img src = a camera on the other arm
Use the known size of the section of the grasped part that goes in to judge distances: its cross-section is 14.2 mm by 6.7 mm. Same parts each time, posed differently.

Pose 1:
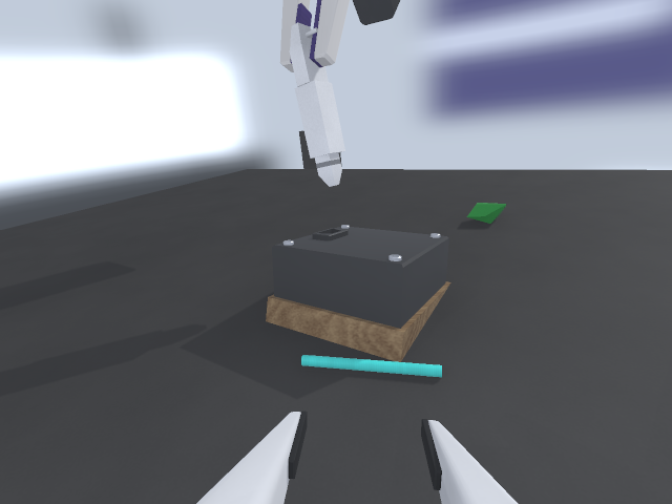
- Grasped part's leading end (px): [334, 185]
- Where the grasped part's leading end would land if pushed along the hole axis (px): [335, 230]

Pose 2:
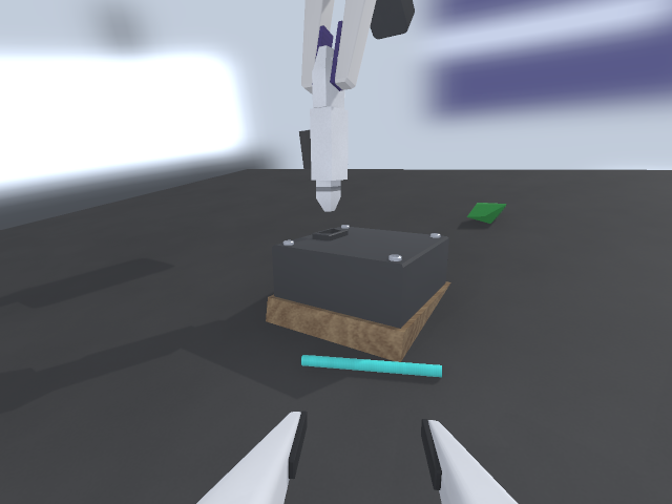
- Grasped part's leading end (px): [330, 210]
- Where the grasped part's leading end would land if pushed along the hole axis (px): [330, 231]

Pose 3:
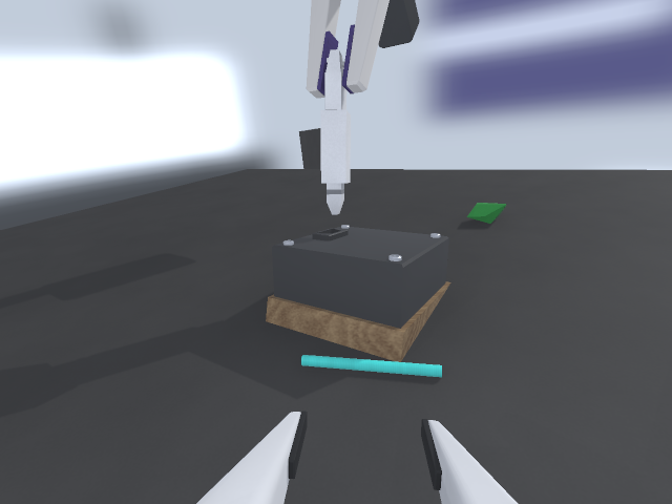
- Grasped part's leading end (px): [336, 213]
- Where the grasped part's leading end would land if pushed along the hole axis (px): [336, 231]

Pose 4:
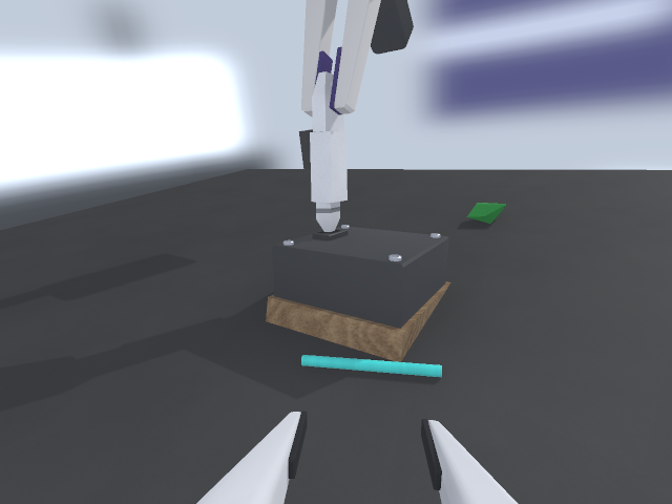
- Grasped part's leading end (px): [330, 231]
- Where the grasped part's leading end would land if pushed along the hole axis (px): [330, 231]

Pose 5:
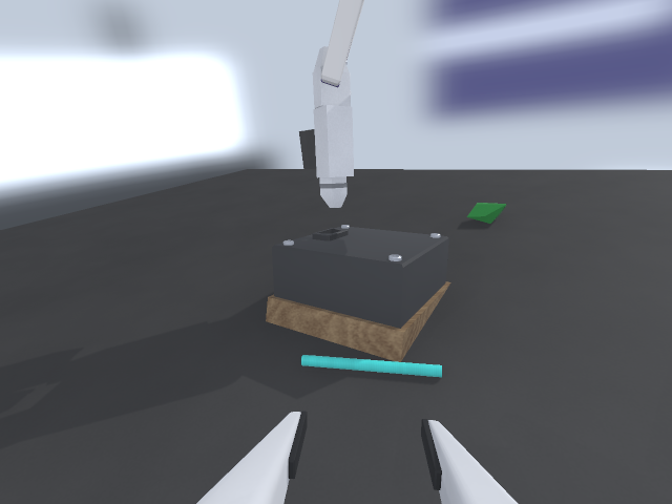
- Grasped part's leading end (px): [336, 207]
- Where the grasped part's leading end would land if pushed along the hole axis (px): [336, 230]

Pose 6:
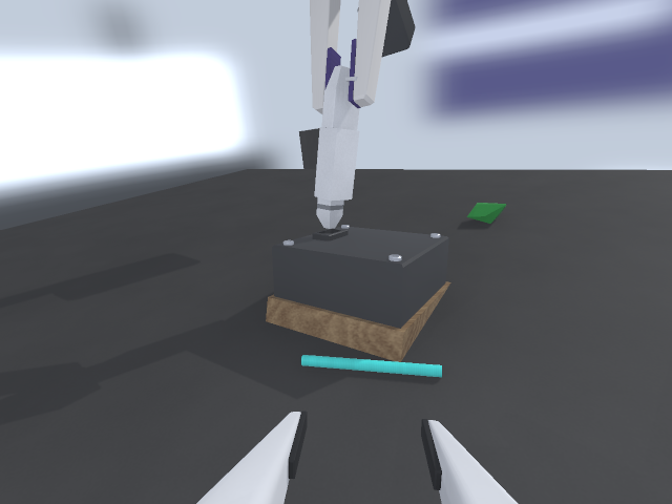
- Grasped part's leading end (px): [330, 227]
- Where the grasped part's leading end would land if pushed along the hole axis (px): [330, 231]

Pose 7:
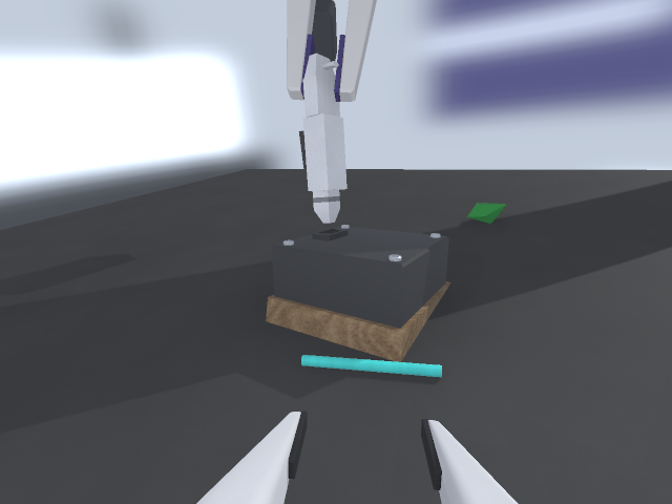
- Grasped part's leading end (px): [329, 222]
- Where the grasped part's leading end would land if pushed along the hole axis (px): [330, 235]

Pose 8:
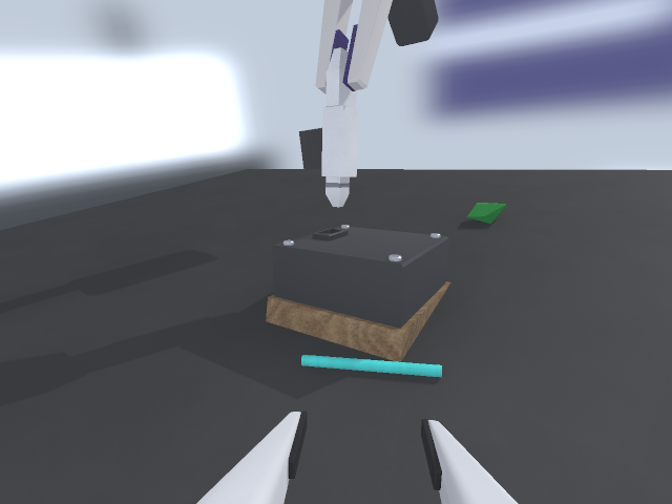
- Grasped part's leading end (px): [338, 206]
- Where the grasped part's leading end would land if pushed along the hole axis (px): [338, 229]
